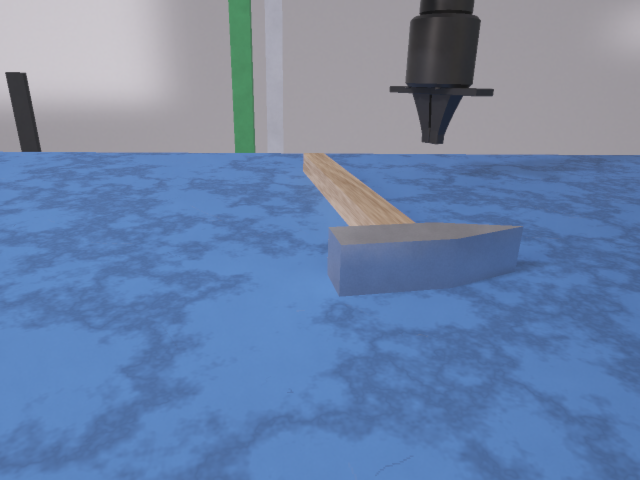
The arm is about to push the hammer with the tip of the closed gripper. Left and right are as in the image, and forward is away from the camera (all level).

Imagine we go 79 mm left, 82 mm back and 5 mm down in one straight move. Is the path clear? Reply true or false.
true
